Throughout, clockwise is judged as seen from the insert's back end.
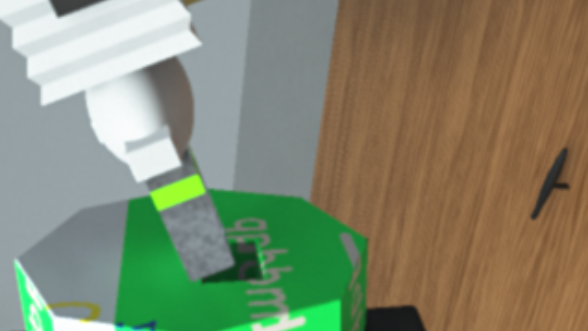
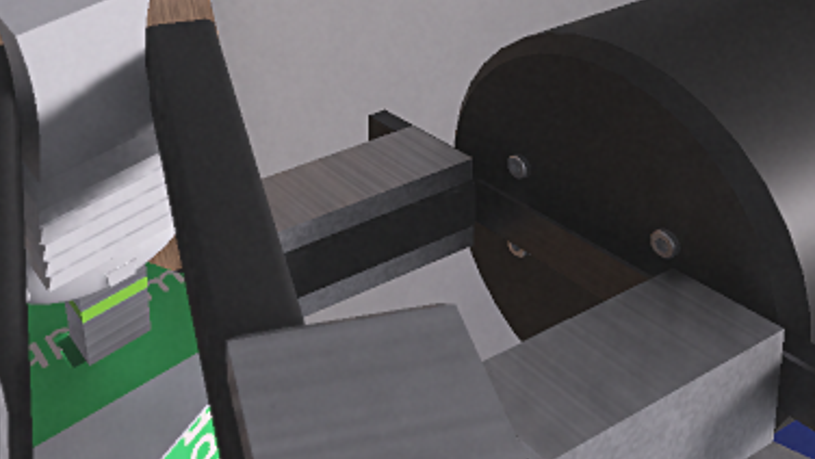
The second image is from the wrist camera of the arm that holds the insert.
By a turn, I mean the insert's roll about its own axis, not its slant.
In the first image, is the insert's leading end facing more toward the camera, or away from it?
Away
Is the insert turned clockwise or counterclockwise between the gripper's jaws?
Counterclockwise
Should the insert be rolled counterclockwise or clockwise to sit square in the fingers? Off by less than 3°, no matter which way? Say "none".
Clockwise
